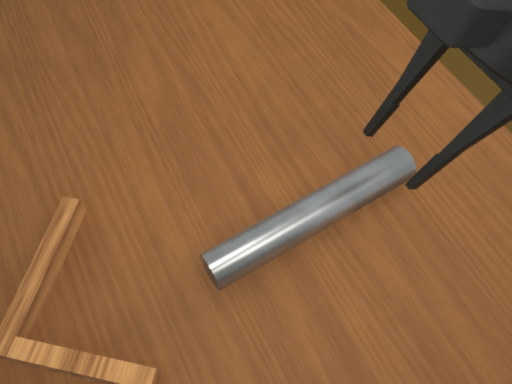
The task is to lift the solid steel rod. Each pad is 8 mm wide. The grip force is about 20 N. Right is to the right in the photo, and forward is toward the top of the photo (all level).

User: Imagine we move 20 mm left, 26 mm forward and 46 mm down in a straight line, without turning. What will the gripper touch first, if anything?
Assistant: Nothing
